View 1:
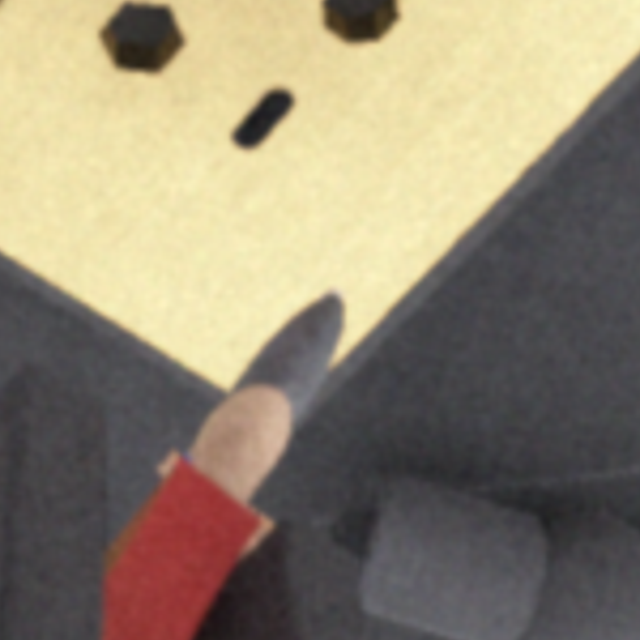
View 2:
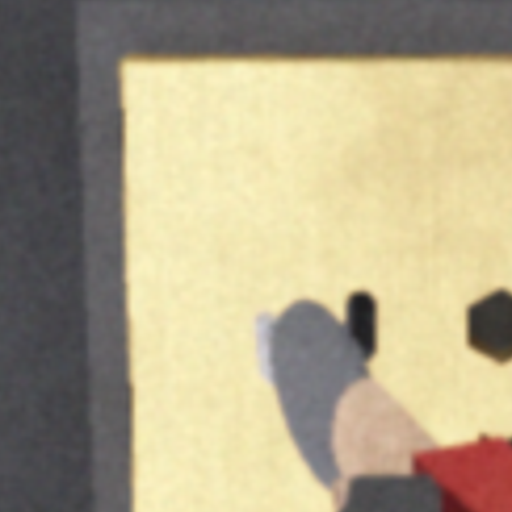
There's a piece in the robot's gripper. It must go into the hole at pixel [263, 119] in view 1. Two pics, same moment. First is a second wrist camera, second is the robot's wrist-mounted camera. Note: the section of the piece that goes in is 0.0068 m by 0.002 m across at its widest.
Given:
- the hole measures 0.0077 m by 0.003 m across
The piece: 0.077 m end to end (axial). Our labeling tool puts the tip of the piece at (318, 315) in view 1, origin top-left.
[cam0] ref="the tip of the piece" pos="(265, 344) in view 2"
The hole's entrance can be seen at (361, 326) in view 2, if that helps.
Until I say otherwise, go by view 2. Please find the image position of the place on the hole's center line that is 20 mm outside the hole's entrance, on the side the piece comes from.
(351, 374)
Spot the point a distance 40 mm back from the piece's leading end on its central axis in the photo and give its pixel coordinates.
(411, 476)
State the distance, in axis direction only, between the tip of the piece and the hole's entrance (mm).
22.8 mm
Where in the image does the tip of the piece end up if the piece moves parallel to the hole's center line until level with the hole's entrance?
(285, 292)
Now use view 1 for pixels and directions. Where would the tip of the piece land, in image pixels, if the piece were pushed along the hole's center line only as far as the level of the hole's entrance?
(302, 186)
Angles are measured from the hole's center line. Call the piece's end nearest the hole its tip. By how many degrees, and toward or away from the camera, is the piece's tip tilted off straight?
17 degrees, away from the camera.
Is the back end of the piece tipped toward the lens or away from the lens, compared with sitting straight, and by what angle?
Toward the lens, 17°
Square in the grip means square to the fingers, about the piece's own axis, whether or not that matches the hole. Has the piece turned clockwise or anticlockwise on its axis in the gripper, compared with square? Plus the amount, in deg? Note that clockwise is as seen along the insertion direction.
Anticlockwise, 4 degrees
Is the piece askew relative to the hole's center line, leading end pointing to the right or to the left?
Right
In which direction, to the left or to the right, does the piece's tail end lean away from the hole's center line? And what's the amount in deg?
Left, 14 degrees
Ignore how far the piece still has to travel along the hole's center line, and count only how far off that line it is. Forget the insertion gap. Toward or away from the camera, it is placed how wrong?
Too far away from the camera
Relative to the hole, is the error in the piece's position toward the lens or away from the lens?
Away from the lens
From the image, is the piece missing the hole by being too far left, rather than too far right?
No
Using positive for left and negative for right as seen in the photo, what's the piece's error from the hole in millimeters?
-3.1 mm
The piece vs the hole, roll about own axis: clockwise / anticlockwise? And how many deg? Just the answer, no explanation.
Anticlockwise, 5 degrees
